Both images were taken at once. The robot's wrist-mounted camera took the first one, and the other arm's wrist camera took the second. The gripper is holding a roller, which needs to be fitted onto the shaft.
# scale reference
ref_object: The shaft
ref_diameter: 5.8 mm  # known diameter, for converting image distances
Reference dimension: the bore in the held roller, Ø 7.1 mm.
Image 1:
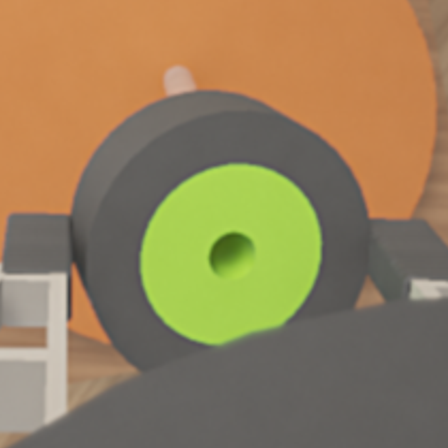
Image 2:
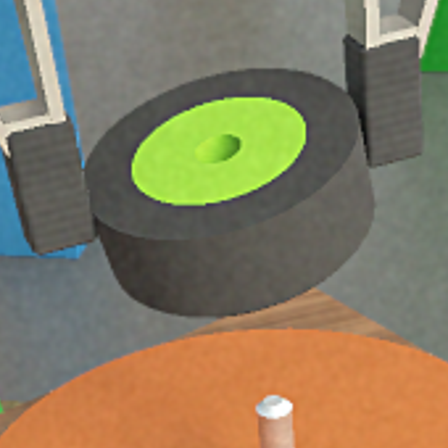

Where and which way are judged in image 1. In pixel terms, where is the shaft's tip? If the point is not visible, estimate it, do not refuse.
[187, 113]
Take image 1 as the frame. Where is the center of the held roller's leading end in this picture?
[200, 219]
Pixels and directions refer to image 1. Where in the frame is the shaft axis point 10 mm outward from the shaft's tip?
[193, 133]
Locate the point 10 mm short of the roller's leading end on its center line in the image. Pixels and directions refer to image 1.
[221, 244]
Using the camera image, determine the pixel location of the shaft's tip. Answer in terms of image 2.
[273, 400]
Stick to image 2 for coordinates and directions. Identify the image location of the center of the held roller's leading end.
[242, 231]
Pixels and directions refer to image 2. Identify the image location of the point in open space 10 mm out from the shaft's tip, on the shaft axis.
[268, 347]
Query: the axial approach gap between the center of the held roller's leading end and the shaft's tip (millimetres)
25.8 mm
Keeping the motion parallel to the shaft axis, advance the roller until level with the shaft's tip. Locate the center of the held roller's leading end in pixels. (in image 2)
[256, 375]
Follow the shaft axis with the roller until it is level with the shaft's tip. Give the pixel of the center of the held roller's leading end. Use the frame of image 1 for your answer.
[184, 157]
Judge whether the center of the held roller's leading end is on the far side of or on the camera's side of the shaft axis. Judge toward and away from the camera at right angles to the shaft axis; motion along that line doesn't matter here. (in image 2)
far side
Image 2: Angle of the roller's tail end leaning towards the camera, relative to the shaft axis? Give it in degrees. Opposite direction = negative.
8.9
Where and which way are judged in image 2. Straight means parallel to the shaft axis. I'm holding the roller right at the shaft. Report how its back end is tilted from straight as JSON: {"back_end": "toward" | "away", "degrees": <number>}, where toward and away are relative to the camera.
{"back_end": "toward", "degrees": 8.9}
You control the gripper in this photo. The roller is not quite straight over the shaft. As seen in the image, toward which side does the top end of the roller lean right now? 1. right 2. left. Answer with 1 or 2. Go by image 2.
2
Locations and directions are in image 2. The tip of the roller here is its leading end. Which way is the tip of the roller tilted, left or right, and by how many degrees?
Right, 9.6 degrees
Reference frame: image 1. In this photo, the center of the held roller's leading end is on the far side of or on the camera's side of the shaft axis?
far side
